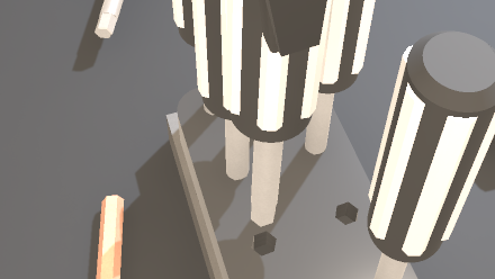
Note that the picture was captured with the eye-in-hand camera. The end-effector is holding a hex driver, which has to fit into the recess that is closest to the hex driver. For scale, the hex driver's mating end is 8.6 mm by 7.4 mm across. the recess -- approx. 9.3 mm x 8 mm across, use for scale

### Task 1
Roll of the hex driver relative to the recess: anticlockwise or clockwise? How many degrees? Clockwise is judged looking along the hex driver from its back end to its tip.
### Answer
1° clockwise
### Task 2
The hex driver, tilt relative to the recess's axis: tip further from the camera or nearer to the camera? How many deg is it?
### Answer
1° nearer
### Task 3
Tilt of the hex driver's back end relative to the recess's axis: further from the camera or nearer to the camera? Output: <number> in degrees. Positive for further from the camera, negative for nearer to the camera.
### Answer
1
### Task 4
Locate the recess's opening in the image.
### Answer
(264, 243)
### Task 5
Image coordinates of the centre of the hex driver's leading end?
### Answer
(263, 215)
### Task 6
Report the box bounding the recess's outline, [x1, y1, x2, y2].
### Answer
[251, 231, 276, 255]
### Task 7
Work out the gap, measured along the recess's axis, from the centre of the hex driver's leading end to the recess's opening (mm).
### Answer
19
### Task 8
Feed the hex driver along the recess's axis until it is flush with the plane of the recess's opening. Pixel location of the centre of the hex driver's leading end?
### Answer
(261, 242)
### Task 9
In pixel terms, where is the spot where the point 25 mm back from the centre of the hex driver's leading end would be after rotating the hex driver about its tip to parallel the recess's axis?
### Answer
(264, 176)
